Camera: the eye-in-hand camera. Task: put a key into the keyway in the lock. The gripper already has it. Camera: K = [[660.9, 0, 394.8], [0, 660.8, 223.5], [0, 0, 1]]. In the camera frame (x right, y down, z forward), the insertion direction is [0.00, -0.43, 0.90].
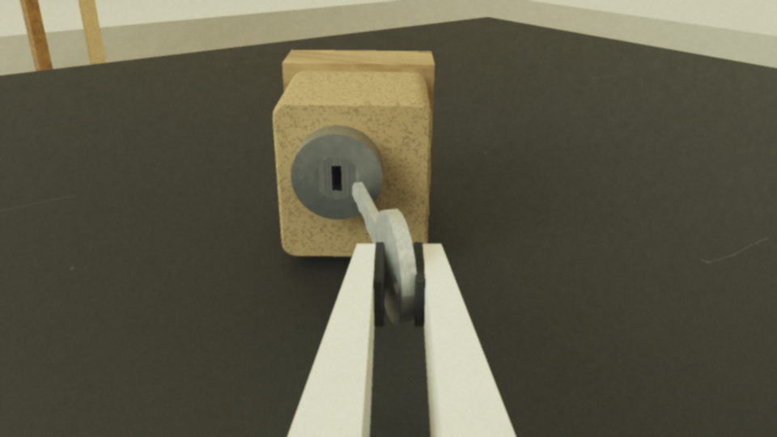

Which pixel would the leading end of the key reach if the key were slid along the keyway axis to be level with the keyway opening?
(356, 186)
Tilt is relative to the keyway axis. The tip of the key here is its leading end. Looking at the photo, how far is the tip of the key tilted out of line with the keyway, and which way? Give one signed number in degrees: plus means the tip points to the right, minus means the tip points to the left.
-14°
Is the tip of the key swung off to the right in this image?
No.
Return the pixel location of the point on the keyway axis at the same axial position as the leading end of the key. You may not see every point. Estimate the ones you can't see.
(335, 182)
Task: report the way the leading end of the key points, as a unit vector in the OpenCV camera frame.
[-0.24, -0.42, 0.87]
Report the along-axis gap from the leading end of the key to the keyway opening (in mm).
3.0 mm
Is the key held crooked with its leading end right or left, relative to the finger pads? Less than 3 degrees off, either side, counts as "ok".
Left
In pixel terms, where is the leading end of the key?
(356, 190)
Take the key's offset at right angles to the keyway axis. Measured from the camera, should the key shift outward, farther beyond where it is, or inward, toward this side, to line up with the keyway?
Inward
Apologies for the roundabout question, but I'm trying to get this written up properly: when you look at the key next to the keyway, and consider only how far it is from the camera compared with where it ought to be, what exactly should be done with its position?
Move it closer to the camera
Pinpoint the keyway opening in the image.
(336, 178)
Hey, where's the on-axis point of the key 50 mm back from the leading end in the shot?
(399, 275)
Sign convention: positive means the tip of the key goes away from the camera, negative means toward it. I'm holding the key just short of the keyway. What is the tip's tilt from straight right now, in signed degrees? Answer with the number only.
3
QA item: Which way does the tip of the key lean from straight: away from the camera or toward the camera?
The tip leans 3° away from the camera.
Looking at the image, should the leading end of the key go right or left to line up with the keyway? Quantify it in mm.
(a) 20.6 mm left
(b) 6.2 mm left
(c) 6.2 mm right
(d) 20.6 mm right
b
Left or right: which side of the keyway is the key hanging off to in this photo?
right
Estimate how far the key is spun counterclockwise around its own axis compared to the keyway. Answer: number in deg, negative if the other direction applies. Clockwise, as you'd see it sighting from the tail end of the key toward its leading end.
1
